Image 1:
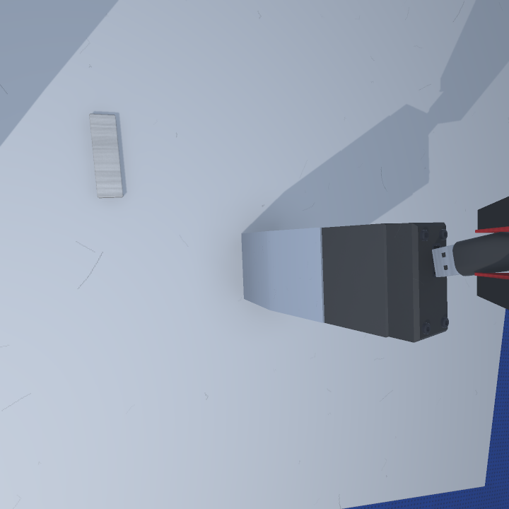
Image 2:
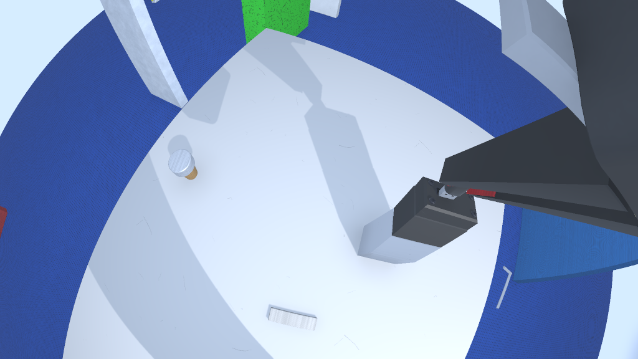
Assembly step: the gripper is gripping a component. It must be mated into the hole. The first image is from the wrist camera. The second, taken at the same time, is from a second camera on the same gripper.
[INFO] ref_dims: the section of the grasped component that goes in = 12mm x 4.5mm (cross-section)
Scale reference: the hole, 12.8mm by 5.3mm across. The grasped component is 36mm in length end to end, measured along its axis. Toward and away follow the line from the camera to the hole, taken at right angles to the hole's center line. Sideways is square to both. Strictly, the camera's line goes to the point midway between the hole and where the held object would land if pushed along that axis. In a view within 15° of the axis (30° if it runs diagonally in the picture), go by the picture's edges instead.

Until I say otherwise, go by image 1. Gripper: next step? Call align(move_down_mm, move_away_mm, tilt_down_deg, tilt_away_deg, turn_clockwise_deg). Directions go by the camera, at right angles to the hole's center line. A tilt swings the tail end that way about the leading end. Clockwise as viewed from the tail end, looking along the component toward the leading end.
align(-1.2, 2.7, 10, 15, -3)
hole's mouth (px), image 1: (436, 260)
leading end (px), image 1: (437, 263)
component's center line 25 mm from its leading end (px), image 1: (494, 253)
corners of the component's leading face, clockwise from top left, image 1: (431, 249), (439, 249), (443, 276), (435, 277)
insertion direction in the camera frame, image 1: [-0.57, -0.01, 0.82]
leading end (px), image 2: (446, 195)
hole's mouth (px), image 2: (443, 192)
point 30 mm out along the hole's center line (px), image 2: (468, 168)
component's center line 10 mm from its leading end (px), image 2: (452, 189)
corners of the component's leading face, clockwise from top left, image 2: (439, 190), (453, 194), (453, 199), (438, 196)
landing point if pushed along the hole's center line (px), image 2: (445, 196)
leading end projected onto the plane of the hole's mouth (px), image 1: (433, 263)
